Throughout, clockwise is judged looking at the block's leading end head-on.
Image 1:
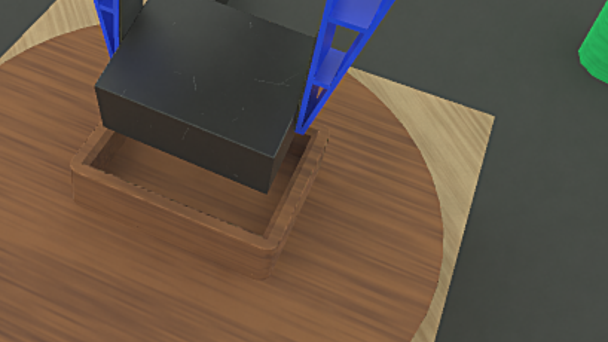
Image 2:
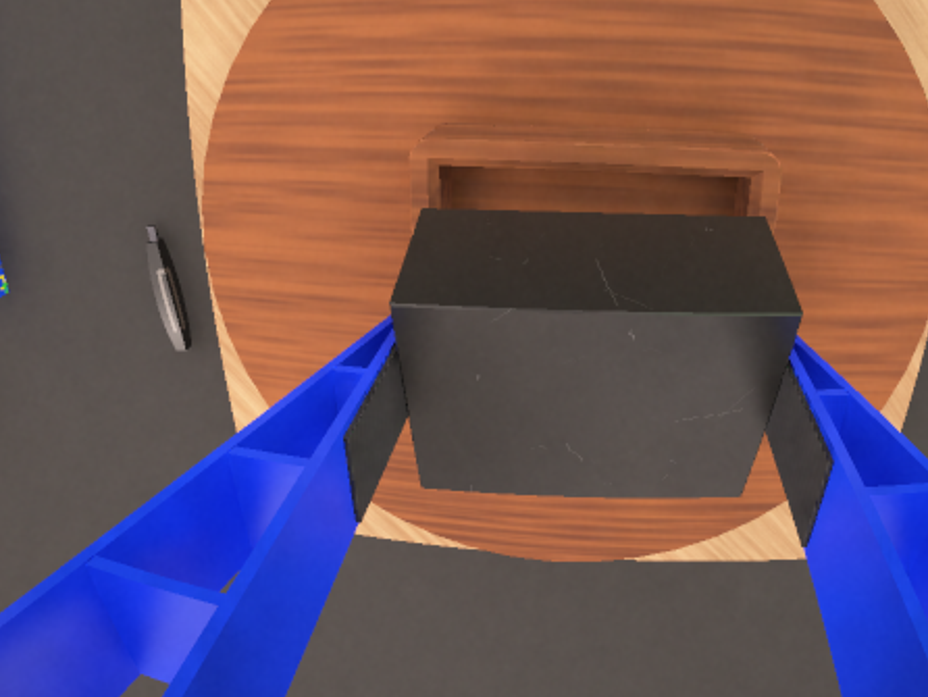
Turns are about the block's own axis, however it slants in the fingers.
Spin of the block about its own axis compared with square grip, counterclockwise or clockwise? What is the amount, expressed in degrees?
0°
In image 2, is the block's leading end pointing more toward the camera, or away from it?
Away
